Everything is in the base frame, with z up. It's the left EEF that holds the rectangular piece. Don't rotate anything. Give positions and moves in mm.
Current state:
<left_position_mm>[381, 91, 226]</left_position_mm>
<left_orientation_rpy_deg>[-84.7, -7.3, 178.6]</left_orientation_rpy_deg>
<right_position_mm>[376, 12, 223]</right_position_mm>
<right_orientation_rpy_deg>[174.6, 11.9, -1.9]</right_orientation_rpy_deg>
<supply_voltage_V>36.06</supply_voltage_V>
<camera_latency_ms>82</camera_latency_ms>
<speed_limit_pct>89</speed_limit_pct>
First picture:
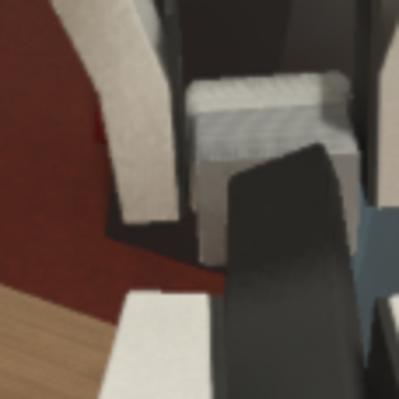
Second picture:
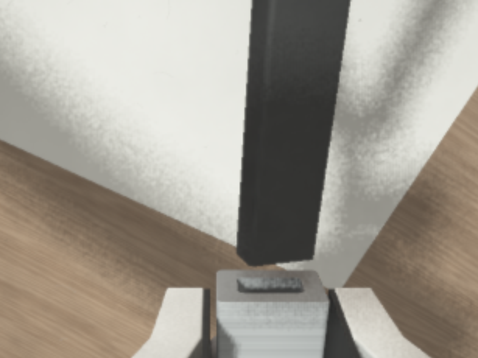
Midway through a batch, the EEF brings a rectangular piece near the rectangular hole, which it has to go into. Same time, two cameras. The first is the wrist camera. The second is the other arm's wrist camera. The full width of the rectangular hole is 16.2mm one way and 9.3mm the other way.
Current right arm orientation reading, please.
[174.6, 11.9, -1.9]

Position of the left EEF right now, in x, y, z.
[381, 91, 226]

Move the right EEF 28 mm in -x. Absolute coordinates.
[348, 12, 223]
